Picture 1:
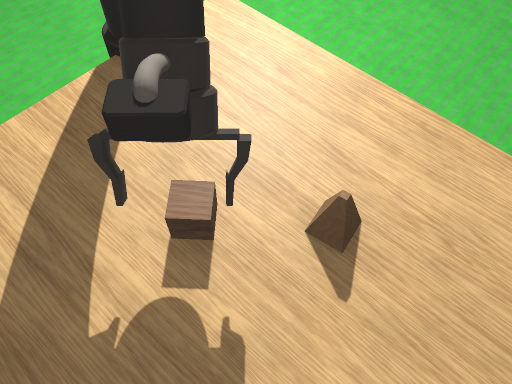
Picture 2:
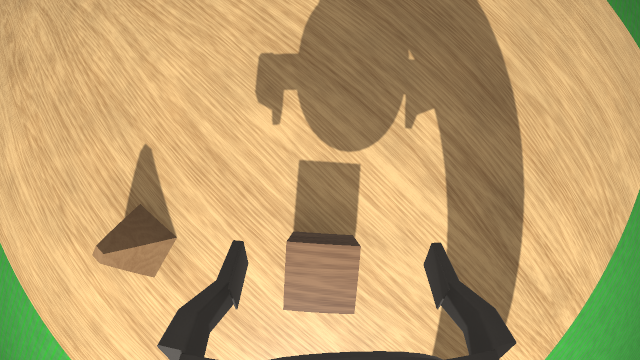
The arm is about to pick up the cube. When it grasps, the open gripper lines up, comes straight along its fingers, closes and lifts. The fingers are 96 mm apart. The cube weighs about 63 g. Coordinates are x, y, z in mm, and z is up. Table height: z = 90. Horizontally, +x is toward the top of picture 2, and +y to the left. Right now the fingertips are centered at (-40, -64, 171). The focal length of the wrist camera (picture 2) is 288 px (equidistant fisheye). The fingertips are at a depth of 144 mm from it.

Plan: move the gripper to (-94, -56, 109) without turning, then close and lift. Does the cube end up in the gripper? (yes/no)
no

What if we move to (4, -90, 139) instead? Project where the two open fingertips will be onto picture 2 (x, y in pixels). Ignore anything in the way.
(299, 172) and (446, 175)
